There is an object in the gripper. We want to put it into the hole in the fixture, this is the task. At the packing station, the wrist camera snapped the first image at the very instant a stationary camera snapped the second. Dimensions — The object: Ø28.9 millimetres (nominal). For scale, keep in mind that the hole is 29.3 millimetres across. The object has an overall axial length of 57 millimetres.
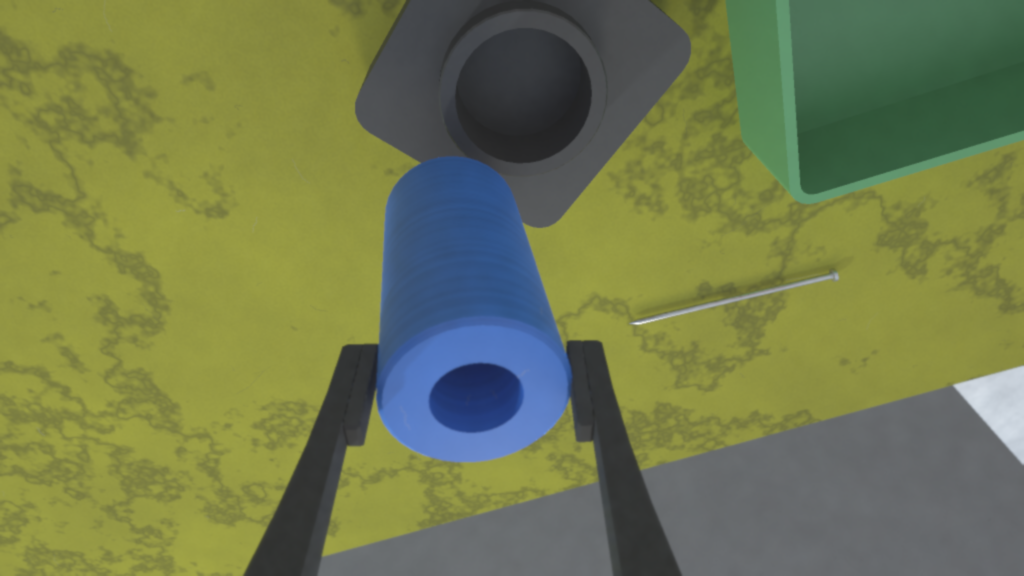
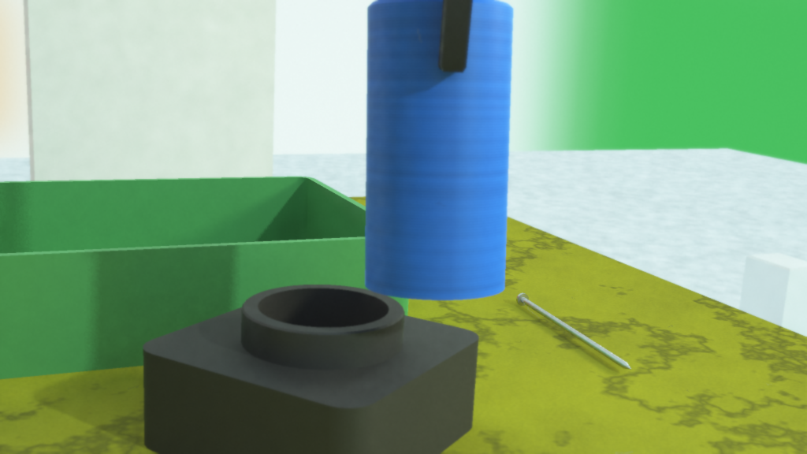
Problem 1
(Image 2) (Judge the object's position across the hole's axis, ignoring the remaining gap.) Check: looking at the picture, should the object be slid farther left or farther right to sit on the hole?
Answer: Farther left

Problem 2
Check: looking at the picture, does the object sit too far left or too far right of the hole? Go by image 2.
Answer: Too far right

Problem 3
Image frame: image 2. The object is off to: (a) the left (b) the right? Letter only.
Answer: b

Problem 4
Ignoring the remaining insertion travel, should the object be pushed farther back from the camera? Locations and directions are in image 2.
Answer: Yes.

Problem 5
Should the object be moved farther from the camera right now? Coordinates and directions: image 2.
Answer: Yes

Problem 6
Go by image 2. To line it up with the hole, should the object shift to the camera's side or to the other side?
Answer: the other side

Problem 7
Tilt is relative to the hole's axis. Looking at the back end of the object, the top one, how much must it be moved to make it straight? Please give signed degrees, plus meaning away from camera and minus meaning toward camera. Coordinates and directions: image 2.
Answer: -5°

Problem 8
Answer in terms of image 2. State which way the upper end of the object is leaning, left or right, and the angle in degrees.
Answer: Left, 2 degrees
